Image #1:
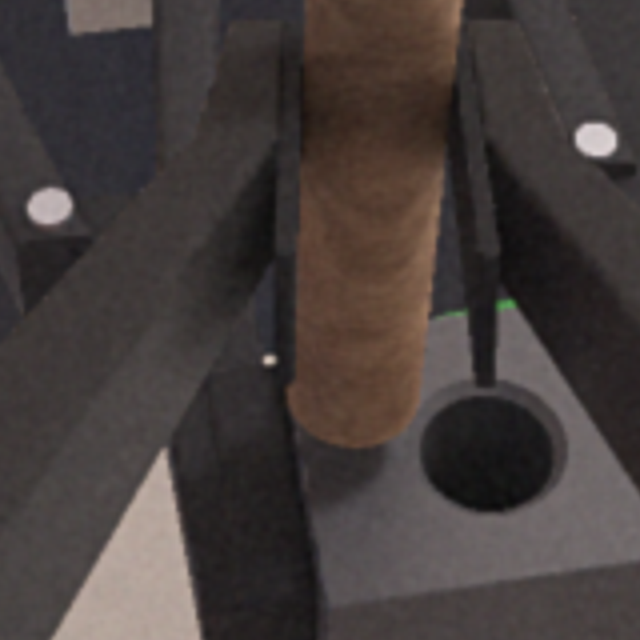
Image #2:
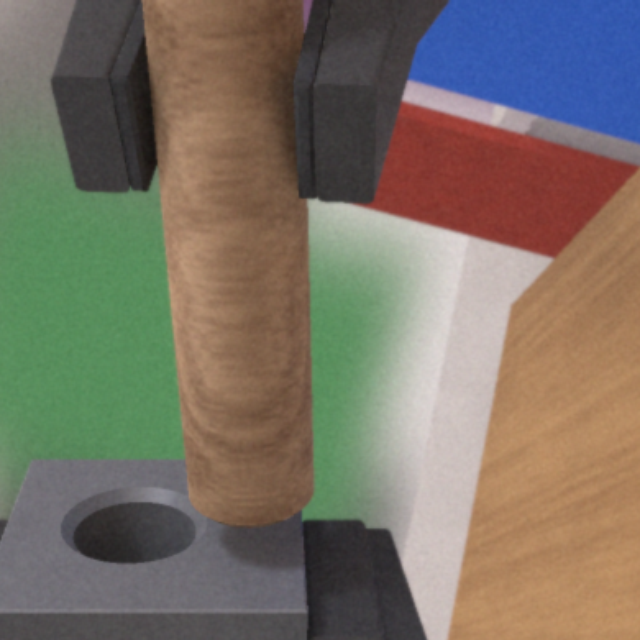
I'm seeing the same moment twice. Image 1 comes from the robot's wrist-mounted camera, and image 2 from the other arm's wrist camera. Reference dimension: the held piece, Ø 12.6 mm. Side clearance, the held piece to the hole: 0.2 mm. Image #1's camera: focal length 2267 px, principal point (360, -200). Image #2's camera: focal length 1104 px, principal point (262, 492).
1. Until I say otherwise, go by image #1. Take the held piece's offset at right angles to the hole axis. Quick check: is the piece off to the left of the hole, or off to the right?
It's off to the left.
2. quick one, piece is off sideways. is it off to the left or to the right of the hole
to the left
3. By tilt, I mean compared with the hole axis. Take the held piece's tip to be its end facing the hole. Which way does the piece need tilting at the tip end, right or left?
Right
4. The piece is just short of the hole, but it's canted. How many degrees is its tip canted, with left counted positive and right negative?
+2°
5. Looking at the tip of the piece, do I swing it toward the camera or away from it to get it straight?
Away
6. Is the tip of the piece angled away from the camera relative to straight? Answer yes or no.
no
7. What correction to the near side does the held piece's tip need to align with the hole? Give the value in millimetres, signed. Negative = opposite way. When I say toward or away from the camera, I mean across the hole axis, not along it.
0.6
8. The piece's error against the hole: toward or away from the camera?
Away
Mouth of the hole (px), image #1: (487, 445)
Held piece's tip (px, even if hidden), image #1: (352, 398)
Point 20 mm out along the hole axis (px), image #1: (498, 315)
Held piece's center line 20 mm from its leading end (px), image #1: (364, 256)
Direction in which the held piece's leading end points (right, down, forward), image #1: [-0.05, 0.80, 0.60]
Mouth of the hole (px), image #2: (134, 523)
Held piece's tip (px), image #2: (251, 498)
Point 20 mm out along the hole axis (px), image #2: (122, 346)
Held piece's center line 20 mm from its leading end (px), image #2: (241, 313)
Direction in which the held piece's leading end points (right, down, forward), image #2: [0.04, 0.84, 0.53]
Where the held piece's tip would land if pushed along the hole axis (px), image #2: (252, 541)
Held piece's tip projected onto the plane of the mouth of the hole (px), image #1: (352, 430)
